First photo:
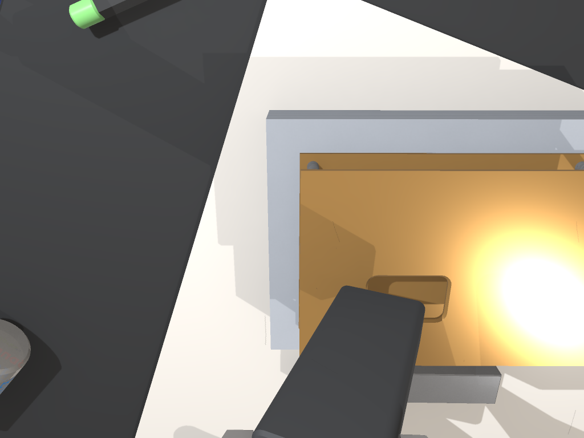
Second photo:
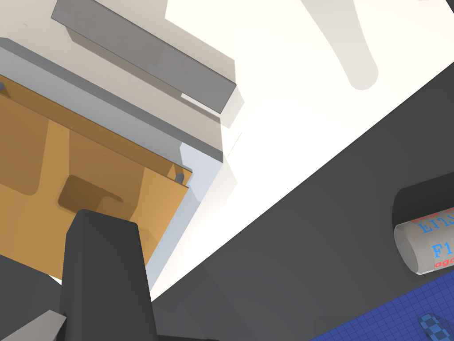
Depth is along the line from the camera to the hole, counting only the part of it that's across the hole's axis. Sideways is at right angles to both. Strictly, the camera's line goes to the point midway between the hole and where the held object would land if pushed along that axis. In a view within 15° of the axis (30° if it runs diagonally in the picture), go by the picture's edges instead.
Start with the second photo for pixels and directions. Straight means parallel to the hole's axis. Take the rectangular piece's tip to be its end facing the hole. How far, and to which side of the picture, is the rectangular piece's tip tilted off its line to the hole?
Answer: 21° to the left

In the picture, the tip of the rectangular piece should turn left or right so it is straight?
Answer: right

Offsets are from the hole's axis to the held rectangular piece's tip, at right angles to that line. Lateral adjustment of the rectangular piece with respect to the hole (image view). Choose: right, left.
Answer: Left

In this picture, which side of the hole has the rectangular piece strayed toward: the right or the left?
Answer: It has strayed toward the right.

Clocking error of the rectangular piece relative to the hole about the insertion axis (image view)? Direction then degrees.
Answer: CW 2 deg
